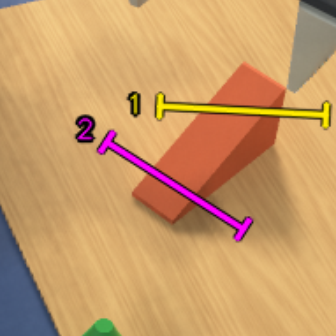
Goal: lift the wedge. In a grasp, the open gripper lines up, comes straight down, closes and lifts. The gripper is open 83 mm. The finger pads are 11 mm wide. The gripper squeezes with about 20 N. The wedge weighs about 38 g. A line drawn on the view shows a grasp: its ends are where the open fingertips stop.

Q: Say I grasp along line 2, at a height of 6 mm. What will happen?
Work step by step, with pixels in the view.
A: Open fingertips: (106, 142) and (243, 229)
Way in: clear.
The fingers overlap it by 6 mm from their tips.
Width at the pads: 25 mm
Once gripped, the pads press on it head-on.
Weight: about 38 g
Center of mass: (222, 139), 34 mm horizontally from the middle of where it's gripped
The pads can hold that.
Answer: It's held firmly, and lifts cleanly.
